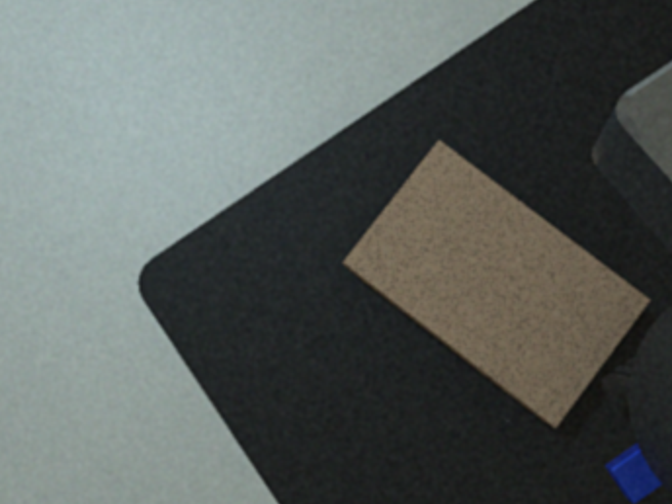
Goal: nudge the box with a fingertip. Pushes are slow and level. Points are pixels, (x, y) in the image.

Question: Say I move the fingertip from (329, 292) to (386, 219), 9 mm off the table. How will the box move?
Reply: It slides, and turns clockwise by about 25° (seen from above).
